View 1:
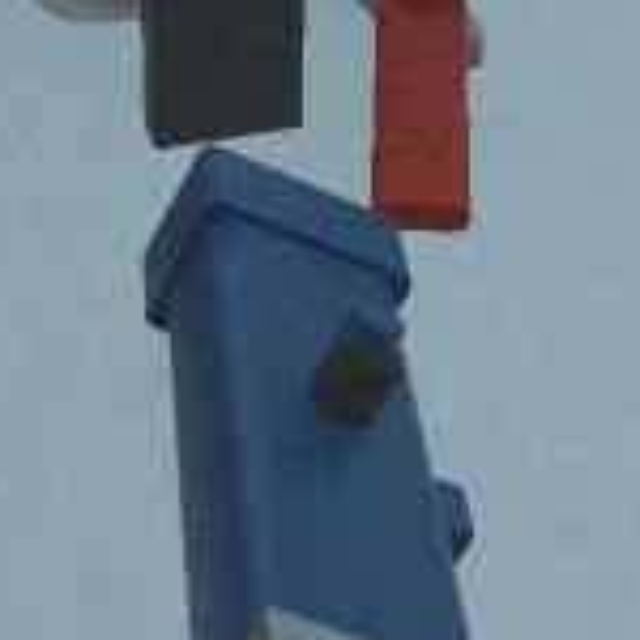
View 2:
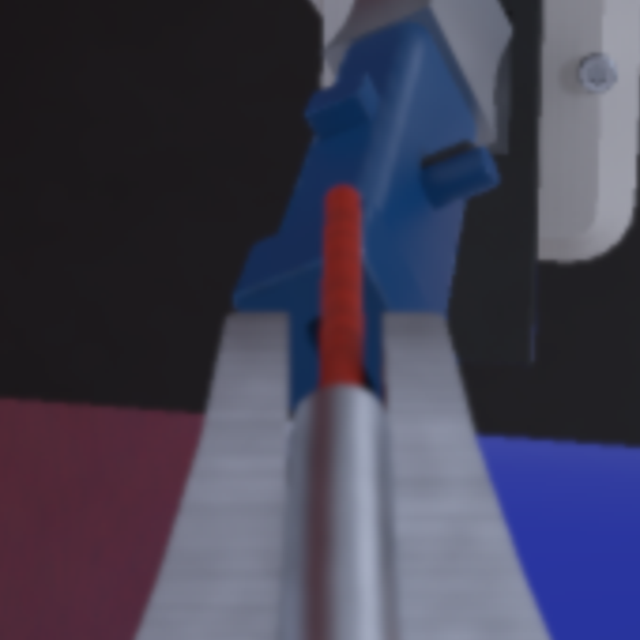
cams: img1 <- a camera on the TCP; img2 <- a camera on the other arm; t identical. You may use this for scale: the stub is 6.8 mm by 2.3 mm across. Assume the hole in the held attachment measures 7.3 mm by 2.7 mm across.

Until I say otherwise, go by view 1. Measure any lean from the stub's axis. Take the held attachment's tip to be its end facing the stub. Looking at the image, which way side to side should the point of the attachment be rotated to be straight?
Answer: Right

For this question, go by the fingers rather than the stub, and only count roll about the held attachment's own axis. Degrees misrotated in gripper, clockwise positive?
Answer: +26°

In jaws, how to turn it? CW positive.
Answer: -26°

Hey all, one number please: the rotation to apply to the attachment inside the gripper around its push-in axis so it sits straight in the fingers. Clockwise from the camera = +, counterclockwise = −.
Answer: -26°

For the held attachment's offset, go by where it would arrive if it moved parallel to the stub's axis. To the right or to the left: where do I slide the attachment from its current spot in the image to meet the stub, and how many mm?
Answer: To the right, 10.0 mm

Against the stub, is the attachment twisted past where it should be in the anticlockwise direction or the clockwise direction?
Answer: clockwise

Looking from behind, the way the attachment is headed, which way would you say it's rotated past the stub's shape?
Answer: Clockwise.

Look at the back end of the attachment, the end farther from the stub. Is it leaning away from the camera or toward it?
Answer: Toward it

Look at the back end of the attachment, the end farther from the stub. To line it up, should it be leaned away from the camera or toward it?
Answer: Away
